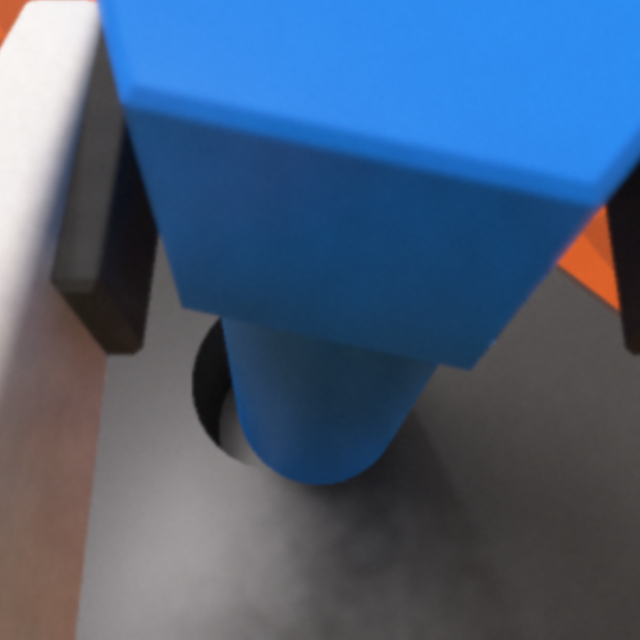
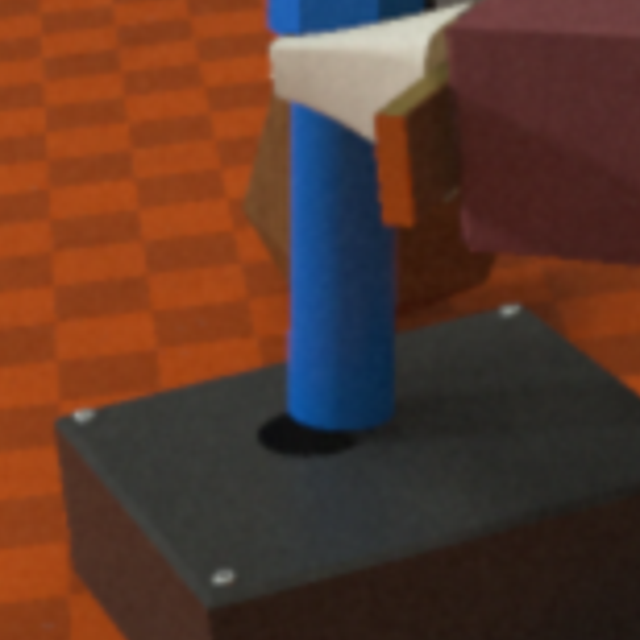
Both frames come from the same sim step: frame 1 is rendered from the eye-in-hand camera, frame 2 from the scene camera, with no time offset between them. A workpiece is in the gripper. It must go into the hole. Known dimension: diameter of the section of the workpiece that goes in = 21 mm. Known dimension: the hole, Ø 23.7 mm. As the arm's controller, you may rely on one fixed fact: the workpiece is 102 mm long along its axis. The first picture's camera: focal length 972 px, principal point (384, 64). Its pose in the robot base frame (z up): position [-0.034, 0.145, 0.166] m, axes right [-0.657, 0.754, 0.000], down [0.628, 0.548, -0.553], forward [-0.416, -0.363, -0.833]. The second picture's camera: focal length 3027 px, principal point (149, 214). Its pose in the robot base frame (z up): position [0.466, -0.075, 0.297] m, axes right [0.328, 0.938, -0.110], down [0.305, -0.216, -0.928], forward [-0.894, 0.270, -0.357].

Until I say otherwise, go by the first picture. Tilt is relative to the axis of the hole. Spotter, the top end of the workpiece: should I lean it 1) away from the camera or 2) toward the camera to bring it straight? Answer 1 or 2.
1
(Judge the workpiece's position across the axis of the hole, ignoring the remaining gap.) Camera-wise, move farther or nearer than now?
Farther
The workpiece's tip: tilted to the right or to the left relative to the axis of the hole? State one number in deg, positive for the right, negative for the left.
-4.2
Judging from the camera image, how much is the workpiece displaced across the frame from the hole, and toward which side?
4.1 mm toward the right
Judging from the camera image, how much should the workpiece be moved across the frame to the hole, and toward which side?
4.1 mm toward the left
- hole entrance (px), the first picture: (281, 374)
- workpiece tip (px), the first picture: (320, 395)
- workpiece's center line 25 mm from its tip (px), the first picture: (329, 347)
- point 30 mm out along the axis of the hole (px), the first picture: (257, 293)
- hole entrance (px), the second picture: (315, 431)
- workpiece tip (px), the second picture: (341, 410)
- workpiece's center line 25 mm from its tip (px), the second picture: (343, 293)
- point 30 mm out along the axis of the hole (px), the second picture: (301, 294)
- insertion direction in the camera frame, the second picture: [0.11, 0.93, 0.36]
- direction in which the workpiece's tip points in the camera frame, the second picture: [0.01, 0.95, 0.31]
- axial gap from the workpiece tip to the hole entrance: 2.7 mm
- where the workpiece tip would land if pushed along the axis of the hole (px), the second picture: (342, 422)
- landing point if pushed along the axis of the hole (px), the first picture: (321, 401)
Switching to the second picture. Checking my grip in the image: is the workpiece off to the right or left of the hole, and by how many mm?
Right, 5.6 mm
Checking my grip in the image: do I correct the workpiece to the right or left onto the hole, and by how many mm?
Left, 5.6 mm
